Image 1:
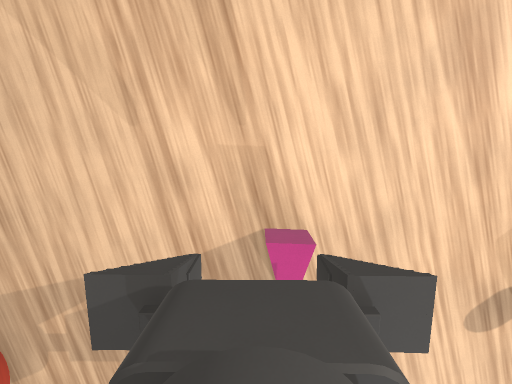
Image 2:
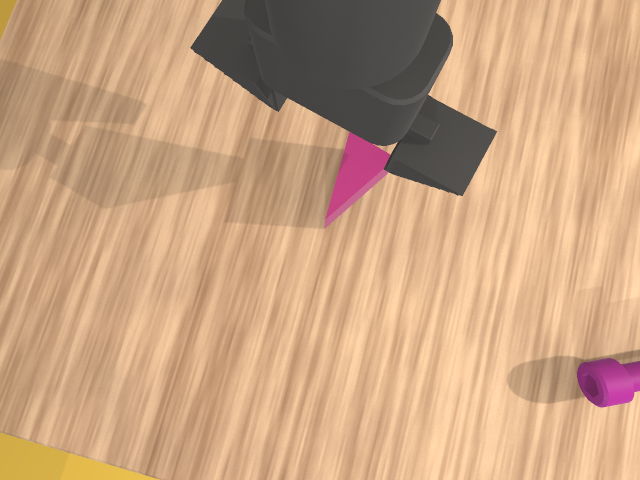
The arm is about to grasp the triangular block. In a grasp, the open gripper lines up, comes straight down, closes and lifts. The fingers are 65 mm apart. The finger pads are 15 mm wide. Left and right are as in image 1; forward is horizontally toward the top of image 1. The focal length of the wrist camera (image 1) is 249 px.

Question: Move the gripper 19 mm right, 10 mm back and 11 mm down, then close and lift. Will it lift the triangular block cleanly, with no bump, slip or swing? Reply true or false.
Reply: false

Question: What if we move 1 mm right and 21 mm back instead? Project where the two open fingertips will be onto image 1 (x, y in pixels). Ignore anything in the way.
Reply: (204, 299) and (316, 300)

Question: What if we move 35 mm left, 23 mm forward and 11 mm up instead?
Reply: (126, 233) and (253, 233)
